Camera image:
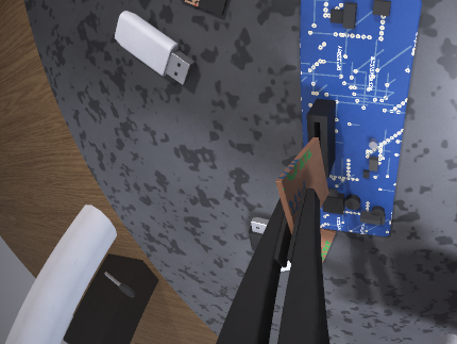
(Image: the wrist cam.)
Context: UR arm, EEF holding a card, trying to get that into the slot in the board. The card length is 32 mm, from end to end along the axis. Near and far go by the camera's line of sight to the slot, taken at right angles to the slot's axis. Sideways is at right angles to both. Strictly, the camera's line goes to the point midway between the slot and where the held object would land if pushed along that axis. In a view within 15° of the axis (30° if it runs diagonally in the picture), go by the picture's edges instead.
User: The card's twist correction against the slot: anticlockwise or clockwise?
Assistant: The twist correction is clockwise.
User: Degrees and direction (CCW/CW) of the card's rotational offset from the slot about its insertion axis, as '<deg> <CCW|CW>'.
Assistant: 11 CCW
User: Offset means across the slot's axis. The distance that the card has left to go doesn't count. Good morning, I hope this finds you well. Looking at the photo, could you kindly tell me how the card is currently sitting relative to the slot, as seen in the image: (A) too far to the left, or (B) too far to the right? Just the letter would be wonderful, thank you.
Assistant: B
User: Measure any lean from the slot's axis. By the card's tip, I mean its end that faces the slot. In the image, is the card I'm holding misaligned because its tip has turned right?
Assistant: Yes
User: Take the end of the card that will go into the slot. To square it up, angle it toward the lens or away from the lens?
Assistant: Toward the lens
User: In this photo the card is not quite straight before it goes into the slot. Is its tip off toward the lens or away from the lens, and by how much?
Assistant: Away from the lens, 6°
